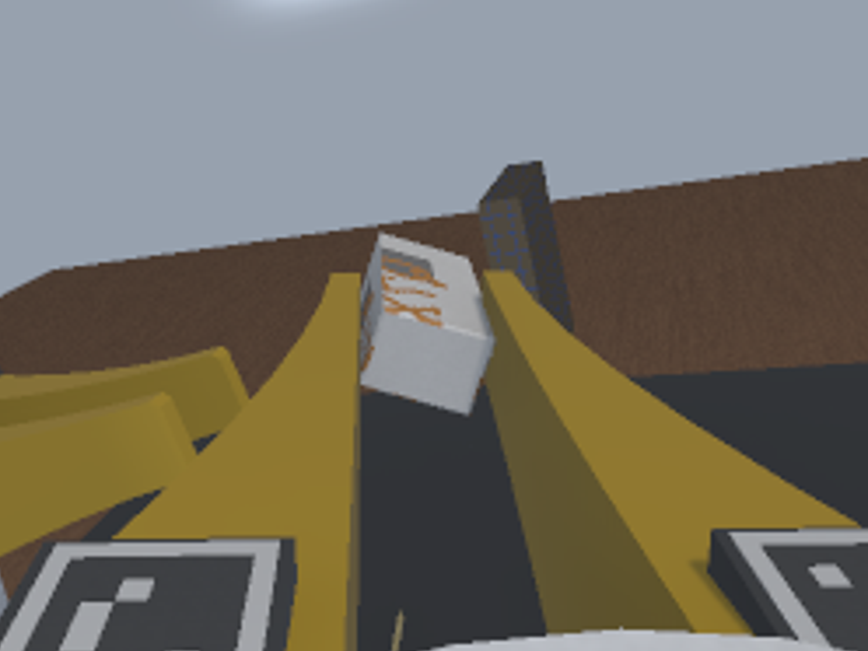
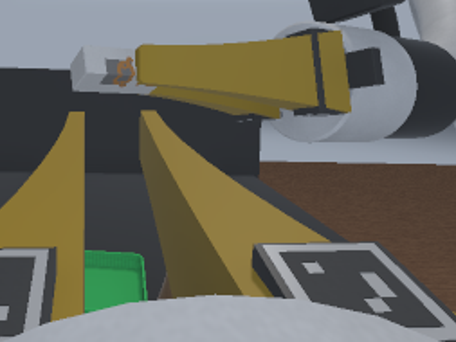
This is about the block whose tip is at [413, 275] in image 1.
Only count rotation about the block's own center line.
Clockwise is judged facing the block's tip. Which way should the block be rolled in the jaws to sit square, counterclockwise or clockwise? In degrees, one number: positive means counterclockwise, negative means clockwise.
-17

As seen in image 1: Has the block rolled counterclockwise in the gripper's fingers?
no

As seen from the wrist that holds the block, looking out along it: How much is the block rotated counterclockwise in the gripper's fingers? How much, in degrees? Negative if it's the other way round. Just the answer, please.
-17

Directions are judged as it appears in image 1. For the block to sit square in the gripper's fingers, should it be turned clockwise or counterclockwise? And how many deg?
counterclockwise, 17°
